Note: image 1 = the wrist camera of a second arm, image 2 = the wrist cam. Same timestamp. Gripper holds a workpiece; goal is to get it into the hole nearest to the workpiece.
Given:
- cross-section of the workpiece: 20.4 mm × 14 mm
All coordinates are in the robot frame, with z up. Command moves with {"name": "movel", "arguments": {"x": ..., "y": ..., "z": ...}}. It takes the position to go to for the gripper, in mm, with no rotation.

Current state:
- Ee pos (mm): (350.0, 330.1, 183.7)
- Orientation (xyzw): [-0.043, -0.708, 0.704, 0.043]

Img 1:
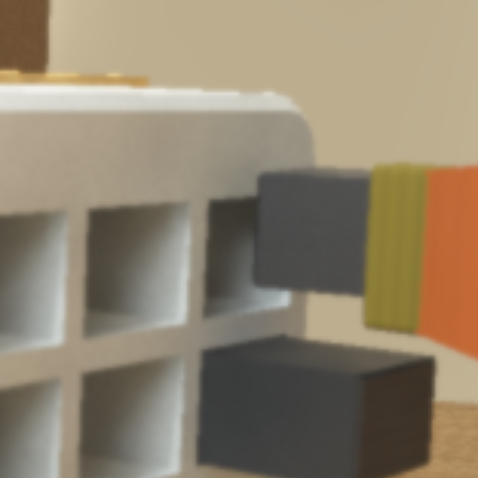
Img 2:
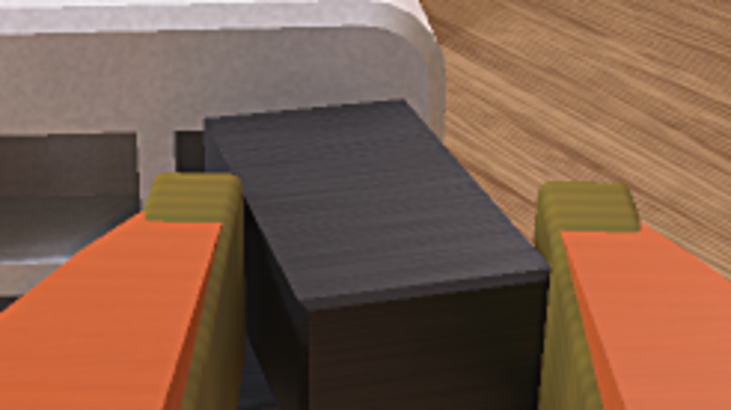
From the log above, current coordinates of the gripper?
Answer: (350.0, 330.1, 183.7)
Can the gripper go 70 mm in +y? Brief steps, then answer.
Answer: Now at (350.0, 330.1, 183.7)
Move by (0.0, 70.0, 0.0)
x: 350.0 + 0.0 = 350.0
y: 330.1 + 70.0 = 400.1
z: 183.7 + 0.0 = 183.7
=> {"name": "movel", "arguments": {"x": 350.0, "y": 400.1, "z": 183.7}}
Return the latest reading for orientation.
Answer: [-0.043, -0.708, 0.704, 0.043]
